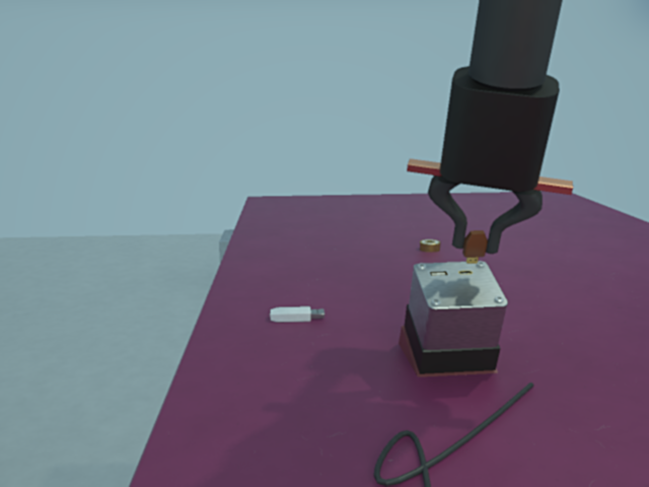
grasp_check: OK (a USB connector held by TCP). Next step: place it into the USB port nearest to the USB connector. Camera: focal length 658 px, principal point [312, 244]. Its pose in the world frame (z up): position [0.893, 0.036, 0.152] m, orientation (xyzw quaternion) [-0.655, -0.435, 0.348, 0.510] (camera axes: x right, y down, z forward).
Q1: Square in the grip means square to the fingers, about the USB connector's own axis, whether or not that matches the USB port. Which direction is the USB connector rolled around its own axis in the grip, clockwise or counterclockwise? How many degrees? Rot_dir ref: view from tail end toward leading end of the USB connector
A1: Can't tell exactly from this view: somewhere between 11° clockwise and 25° counterclockwise. A closer look or another angle would help.
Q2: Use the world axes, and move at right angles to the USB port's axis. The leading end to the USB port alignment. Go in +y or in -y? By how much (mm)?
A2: -y, 2.2 mm
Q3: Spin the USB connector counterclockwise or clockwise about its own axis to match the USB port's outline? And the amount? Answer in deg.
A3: Hard to tell from this view: somewhere between 29° clockwise and 7° counterclockwise. I'd look again from closer, or from another side.
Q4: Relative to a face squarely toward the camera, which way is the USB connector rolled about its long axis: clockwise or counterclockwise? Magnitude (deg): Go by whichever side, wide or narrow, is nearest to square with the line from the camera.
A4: Unclear from this view: somewhere between 9° clockwise and 27° counterclockwise. I'd look again from closer, or from another side.
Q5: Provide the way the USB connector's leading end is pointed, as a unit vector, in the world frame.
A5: [-0.33, 0.11, -0.94]
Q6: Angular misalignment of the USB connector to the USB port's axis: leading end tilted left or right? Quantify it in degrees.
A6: 0°
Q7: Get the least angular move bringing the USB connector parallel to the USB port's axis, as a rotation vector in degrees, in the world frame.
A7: [-1, -1, 0]
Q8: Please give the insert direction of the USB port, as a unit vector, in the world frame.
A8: [-0.32, 0.10, -0.94]
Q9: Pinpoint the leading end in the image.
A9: [472, 262]
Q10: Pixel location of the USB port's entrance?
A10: [465, 272]
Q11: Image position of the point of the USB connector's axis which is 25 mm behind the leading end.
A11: [477, 233]
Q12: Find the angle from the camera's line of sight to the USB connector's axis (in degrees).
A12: 56°
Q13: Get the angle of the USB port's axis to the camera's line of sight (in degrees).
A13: 56°
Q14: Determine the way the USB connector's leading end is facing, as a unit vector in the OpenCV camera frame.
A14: [-0.01, 0.83, 0.56]
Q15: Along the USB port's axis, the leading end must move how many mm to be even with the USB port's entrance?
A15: 9.3 mm
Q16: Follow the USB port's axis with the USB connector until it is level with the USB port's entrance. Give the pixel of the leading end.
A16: [470, 273]
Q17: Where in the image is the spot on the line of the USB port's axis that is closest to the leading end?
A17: [467, 261]
